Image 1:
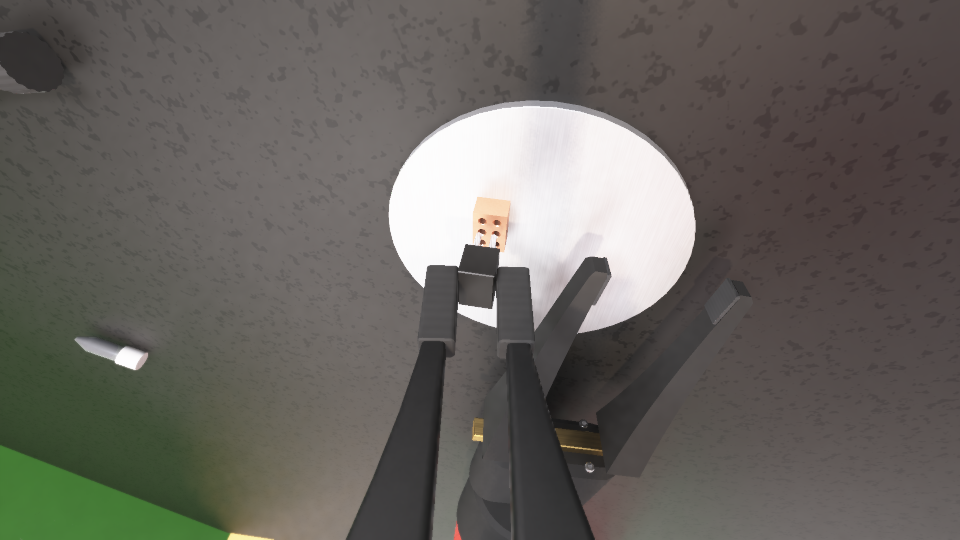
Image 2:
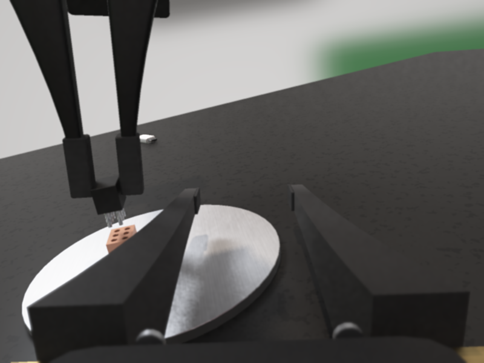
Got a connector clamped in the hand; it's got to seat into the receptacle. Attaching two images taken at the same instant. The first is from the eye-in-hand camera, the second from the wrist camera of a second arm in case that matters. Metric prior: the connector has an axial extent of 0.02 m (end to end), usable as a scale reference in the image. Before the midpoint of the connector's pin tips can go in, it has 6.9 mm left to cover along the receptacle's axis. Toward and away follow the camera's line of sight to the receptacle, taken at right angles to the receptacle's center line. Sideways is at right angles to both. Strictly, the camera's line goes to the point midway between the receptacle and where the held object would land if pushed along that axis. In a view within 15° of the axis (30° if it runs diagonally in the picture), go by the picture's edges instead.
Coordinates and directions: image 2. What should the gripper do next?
It's lined up and straight, so push it straight in.
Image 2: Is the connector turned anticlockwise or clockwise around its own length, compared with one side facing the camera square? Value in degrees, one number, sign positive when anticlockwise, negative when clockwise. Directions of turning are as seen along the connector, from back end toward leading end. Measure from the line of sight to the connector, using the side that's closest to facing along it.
-13
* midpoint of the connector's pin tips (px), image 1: [486, 246]
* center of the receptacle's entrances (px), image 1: [489, 233]
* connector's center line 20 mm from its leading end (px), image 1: [475, 290]
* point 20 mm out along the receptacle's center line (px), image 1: [479, 274]
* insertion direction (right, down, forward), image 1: [0.17, -0.72, 0.67]
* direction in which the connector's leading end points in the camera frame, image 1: [0.17, -0.72, 0.67]
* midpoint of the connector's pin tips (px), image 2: [117, 221]
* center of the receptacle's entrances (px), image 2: [120, 234]
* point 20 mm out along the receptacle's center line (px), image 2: [109, 196]
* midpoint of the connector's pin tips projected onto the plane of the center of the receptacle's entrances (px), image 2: [121, 234]
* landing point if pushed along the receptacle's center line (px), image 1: [489, 233]
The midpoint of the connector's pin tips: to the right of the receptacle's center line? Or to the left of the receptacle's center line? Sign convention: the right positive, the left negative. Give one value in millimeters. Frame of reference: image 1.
0.1
